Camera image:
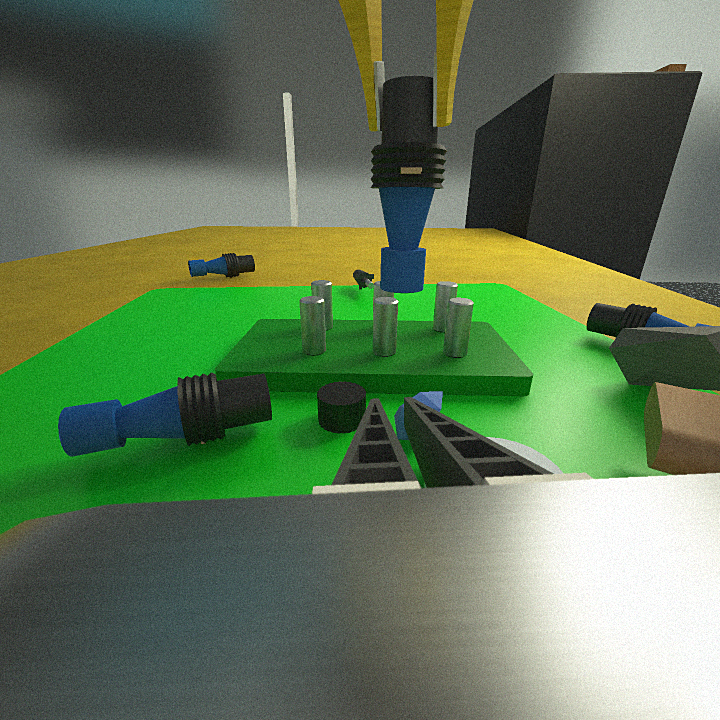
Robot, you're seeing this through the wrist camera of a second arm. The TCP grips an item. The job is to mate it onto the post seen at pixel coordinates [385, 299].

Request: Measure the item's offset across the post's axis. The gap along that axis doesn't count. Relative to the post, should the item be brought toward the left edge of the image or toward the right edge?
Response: It should be brought toward the left edge.
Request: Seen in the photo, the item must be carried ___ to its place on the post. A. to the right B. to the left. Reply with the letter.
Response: B
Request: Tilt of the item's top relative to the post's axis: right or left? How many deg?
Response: 0°
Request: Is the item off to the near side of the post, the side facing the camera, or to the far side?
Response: near
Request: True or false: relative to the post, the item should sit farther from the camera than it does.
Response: True
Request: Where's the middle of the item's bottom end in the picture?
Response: (401, 288)
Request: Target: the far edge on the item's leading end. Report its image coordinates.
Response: (401, 284)
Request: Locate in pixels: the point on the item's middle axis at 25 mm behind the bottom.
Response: (404, 234)
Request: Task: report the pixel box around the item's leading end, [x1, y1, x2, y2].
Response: [380, 284, 423, 293]
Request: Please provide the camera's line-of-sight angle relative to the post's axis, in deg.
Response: 75
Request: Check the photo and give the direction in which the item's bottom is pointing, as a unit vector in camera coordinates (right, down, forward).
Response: [-0.01, 0.92, 0.39]
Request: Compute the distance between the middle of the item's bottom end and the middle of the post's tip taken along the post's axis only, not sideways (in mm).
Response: 18
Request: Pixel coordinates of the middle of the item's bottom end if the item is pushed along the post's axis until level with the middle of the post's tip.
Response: (399, 323)
